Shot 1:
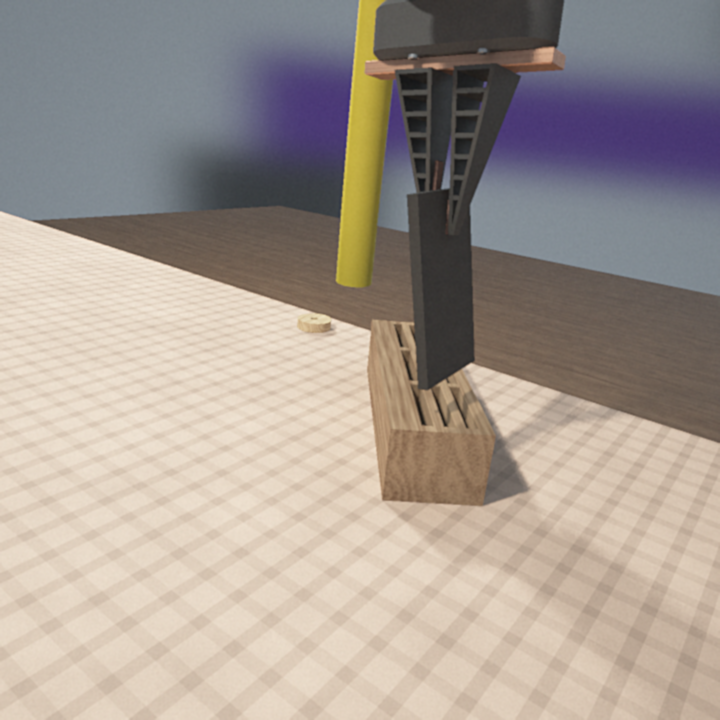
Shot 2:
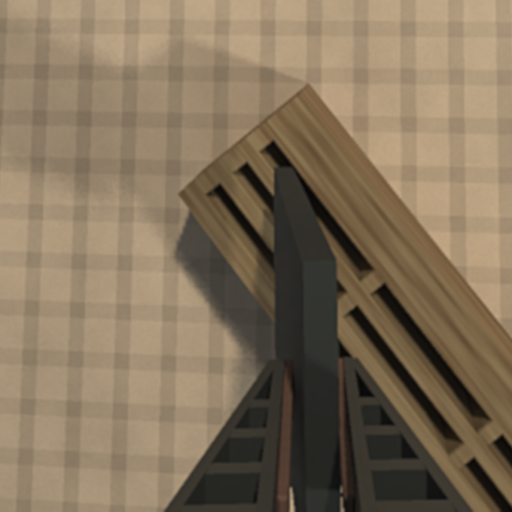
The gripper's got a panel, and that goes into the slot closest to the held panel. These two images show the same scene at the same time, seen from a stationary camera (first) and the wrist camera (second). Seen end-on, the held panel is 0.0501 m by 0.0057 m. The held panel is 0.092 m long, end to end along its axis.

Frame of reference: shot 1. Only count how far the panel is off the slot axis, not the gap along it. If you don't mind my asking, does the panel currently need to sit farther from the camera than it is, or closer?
closer
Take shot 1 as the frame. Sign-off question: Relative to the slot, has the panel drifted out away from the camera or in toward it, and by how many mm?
Out away from the camera, 1.8 mm
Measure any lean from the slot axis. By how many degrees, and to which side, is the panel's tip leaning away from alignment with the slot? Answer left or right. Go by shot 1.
10 degrees, right
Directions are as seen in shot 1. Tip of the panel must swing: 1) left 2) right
1
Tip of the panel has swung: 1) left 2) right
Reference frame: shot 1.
2
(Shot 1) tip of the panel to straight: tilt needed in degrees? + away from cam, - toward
+2°
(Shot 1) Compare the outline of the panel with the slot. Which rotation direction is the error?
Clockwise
